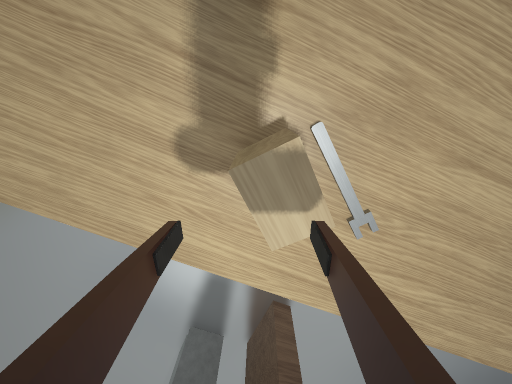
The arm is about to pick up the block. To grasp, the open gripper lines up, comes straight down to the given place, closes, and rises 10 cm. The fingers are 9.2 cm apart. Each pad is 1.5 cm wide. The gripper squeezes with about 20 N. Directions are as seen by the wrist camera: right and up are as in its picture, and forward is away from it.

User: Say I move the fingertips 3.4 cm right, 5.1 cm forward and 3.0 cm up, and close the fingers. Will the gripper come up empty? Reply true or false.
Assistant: false

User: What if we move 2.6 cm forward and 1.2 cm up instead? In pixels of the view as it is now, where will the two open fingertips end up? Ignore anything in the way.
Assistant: (193, 209) and (302, 208)

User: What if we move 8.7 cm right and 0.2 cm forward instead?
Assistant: (302, 228) and (430, 228)

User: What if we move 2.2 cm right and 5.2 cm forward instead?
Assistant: (223, 219) and (318, 219)

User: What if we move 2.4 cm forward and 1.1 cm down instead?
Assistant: (192, 237) and (302, 237)

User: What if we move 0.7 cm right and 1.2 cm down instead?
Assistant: (192, 246) and (320, 246)

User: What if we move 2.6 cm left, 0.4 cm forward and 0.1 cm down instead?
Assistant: (149, 229) and (273, 229)

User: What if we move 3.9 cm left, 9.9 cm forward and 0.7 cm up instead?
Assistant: (179, 208) and (256, 208)

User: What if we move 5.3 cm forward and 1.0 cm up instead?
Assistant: (201, 209) and (296, 209)
